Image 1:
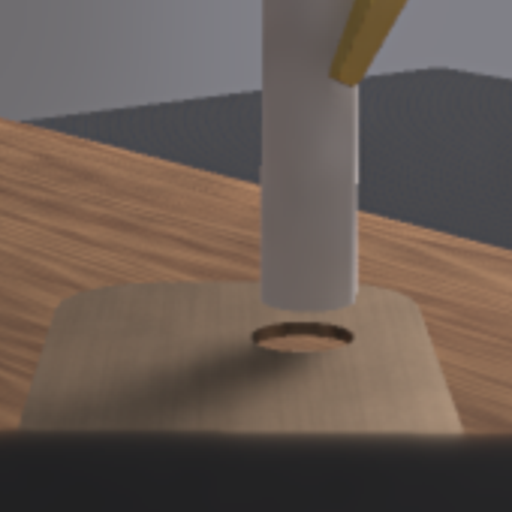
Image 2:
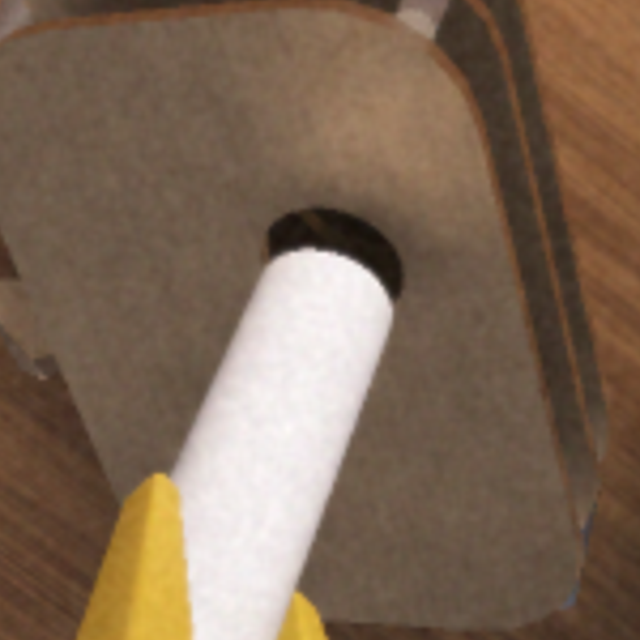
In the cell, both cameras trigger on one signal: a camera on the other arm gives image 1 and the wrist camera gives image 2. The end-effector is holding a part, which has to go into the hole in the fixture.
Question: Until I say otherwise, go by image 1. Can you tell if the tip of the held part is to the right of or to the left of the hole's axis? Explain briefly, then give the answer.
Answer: Tip at [308, 298], hole at [302, 336]
Gap along the axis ≈ 7.0 mm
Pushed straight in, it lands at [307, 337]
Its miss has a component of 4.9 px to the right
Scale that way ≈ 5.63 px/mm
Offset = 4.9 / 5.63 = 0.9 mm
Answer: Right
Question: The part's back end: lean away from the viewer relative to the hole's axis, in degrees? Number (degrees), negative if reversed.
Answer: 0
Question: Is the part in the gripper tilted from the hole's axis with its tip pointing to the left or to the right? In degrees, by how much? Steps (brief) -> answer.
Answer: Tip at [308, 298]
50 mm back along its center line: [311, 18]
If it were straight, that would be at [311, 18]
The difference has a component of 0.0 px to the right
At about 5.74 px/mm, that's 0.0 / 5.74 = 0.0 mm
Its back end leans asin(0.0 / 50) = 0° that way
Answer: 0°
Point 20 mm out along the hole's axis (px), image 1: [303, 226]
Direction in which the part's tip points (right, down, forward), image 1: [-0.01, 0.99, 0.12]
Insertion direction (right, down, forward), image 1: [-0.01, 0.99, 0.12]
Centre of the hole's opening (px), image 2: [331, 266]
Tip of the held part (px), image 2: [324, 304]
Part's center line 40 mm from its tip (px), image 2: [224, 546]
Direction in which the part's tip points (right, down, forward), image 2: [0.34, -0.63, 0.70]
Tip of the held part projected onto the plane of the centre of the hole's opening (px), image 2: [338, 268]
